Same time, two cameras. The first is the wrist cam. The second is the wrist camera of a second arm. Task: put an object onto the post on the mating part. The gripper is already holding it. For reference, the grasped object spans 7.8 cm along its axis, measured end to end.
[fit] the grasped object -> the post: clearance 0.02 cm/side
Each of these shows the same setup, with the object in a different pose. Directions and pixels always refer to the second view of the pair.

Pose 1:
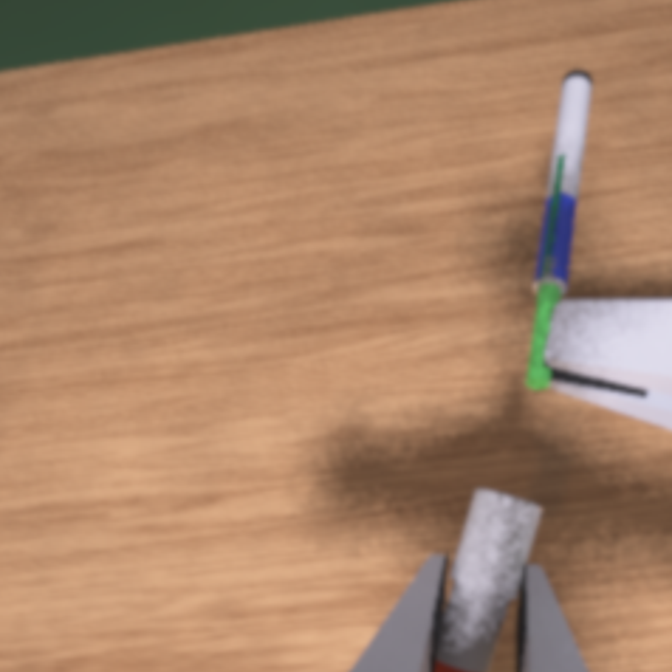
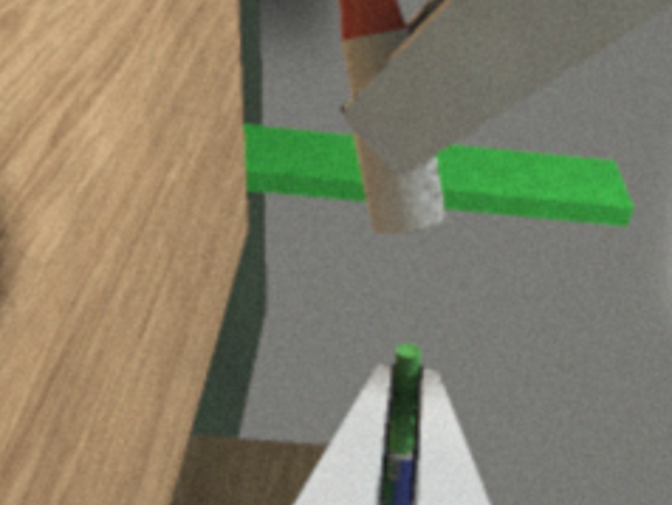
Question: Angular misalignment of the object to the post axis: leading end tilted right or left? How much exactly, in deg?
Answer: Right, 14 degrees
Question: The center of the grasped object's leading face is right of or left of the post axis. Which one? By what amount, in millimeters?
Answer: Left, 2.2 mm
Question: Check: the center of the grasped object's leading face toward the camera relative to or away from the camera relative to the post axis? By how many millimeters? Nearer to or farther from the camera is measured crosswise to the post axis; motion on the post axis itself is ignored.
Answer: Away, 3.1 mm
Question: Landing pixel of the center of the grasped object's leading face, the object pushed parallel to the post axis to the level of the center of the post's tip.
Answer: [400, 342]

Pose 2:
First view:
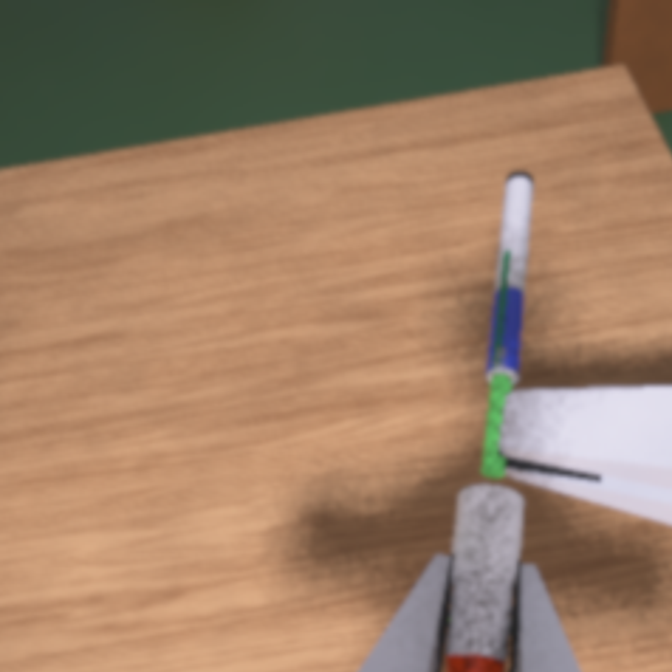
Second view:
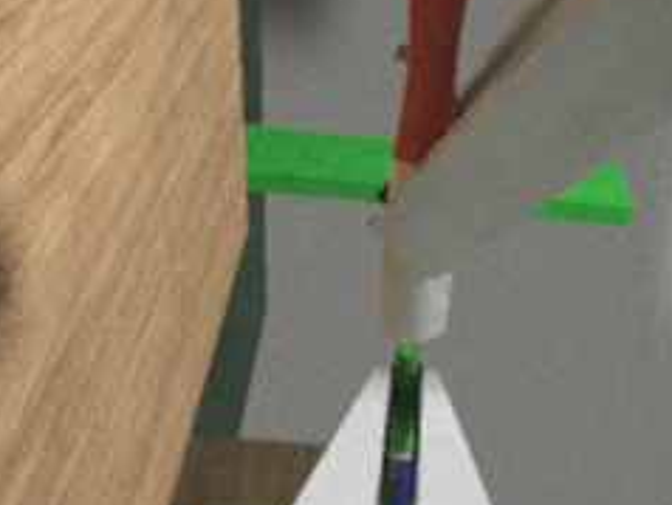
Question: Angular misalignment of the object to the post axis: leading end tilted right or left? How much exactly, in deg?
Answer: 0 degrees
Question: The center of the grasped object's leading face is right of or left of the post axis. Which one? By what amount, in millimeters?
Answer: 0.0 mm
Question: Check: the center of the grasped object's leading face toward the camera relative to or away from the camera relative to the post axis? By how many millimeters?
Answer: 0.0 mm
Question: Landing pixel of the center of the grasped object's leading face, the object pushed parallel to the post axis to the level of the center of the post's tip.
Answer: [408, 350]

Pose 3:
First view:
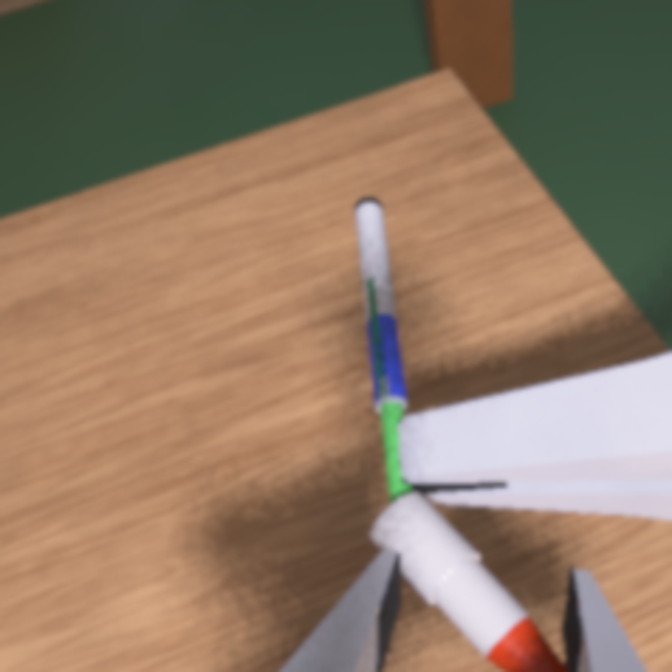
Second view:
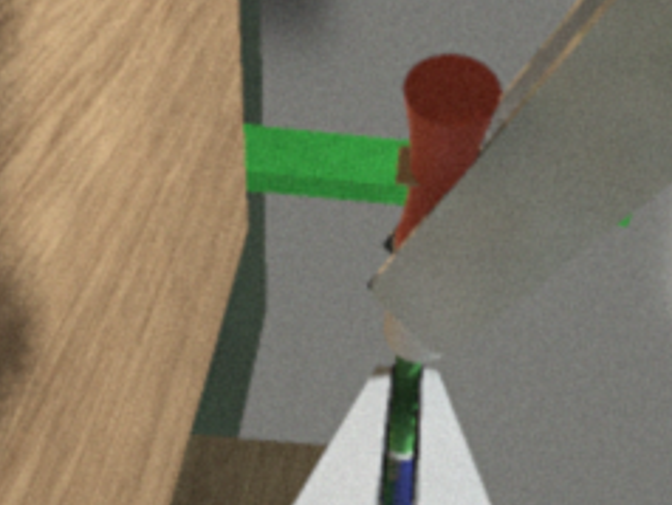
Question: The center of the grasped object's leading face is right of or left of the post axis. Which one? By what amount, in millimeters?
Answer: Right, 2.0 mm
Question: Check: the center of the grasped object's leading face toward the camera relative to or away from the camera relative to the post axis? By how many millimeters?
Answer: Away, 1.7 mm
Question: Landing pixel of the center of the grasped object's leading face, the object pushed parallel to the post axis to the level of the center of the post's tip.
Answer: [417, 347]

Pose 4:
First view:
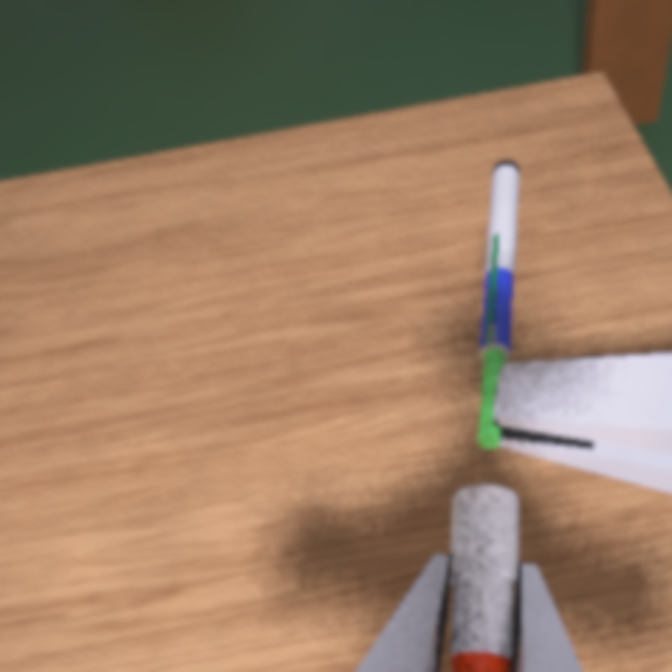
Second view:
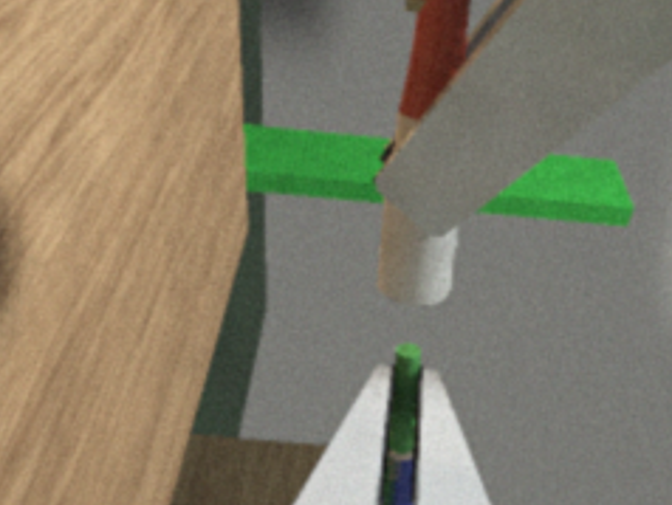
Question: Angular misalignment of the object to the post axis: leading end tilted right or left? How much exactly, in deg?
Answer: Left, 1 degree
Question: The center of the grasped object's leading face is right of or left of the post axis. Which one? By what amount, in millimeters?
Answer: Left, 0.1 mm
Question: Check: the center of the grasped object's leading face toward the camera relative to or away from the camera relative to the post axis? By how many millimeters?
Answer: 0.0 mm
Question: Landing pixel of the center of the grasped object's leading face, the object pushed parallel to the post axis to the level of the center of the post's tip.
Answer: [408, 350]
